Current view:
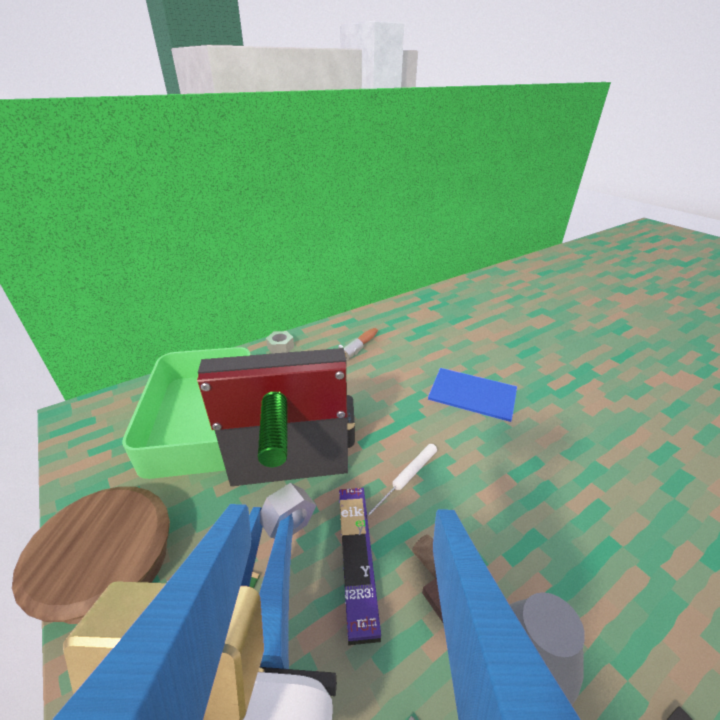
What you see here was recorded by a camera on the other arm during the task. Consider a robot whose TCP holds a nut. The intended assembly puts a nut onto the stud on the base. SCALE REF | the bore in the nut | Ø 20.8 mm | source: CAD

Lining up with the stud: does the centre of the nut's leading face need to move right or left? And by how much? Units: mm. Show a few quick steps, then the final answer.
Leading end at x=280, y=503, stud at x=272, y=458
Gap along the axis ≈ 9.5 mm
Pushed straight on, it lands at x=281, y=491
Its miss has a component of 9.4 px right
Scale that way ≈ 1.47 px/mm
Offset = 9.4 / 1.47 = 6.4 mm
Final answer: left, 6.4 mm

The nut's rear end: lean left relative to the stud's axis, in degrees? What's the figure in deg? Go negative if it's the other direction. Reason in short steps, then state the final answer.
Leading end at x=280, y=503
10 mm back along its center line: x=288, y=513
If it were straight, that would be at x=280, y=515
The difference has a component of 7.7 px right
At about 1.49 px/mm, that's 7.7 / 1.49 = 5.2 mm
Its rear end leans asin(5.2 / 10) = 31° that way, so its leading end points left
Final answer: -31

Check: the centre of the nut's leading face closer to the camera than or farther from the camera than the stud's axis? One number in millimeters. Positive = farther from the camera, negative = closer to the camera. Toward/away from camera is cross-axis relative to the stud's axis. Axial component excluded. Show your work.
Leading end at x=280, y=503, stud at x=272, y=458
Gap along the axis ≈ 9.5 mm
Pushed straight on, it lands at x=281, y=491
Its miss has a component of 33.5 px farther from the camera
Scale that way ≈ 0.93 px/mm
Offset = 33.5 / 0.93 = 36.0 mm
Final answer: 36.0

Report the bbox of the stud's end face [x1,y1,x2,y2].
[258, 449, 286, 467]
